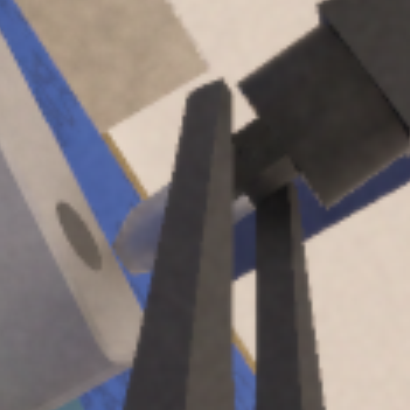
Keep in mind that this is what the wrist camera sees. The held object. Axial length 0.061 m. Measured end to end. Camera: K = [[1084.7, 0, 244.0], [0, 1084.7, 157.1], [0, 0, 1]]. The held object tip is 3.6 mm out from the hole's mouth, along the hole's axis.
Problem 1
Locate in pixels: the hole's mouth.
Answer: (79, 236)
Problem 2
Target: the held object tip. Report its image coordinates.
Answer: (122, 259)
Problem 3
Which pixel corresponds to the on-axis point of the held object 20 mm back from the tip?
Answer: (248, 169)
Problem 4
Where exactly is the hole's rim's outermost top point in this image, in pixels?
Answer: (59, 201)
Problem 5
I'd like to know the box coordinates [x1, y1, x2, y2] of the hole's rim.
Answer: [56, 201, 102, 271]
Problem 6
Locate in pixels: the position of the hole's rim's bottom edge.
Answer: (99, 271)
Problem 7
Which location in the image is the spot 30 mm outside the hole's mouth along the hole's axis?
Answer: (278, 120)
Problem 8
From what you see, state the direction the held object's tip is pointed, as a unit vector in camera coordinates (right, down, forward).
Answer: [-0.81, 0.58, 0.01]
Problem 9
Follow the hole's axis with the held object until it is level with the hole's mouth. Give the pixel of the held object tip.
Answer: (99, 273)
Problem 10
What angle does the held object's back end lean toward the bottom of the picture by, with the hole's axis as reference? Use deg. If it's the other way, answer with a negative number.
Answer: -6
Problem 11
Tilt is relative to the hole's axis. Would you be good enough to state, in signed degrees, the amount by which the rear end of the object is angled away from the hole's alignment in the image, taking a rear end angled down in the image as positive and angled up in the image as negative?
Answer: -6°
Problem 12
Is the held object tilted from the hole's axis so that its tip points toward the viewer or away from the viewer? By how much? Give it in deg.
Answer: 7 degrees toward
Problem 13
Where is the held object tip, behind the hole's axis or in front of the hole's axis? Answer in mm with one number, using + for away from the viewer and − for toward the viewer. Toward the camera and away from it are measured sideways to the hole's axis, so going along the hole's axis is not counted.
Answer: -0.8
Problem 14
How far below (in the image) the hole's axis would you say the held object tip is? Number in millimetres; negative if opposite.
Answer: 5.4
